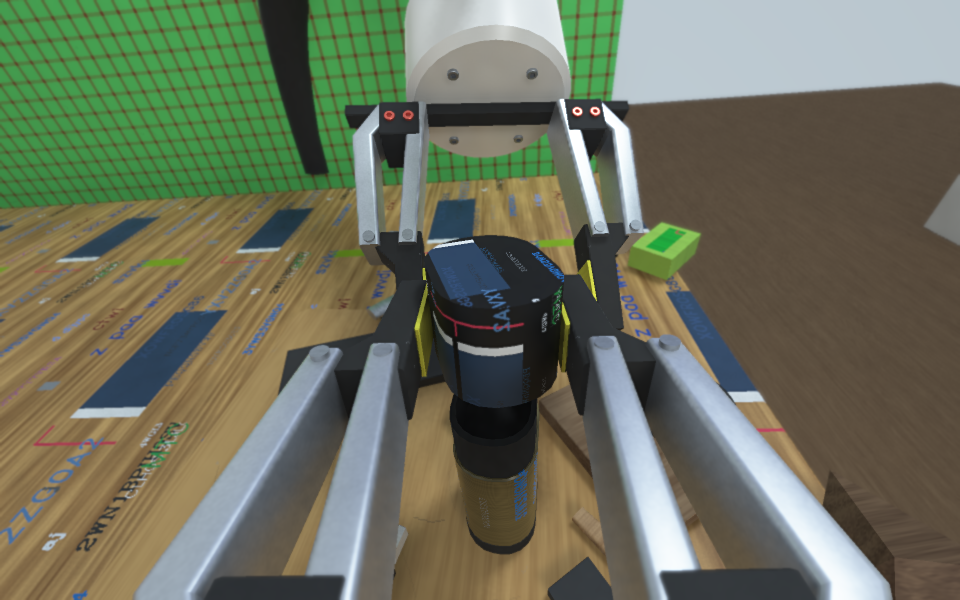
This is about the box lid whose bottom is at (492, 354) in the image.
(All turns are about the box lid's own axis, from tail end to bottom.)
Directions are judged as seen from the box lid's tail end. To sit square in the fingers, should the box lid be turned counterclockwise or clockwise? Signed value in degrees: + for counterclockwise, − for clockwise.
-17.1
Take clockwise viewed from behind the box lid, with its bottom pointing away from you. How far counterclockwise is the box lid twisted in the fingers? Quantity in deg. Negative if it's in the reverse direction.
+17.1
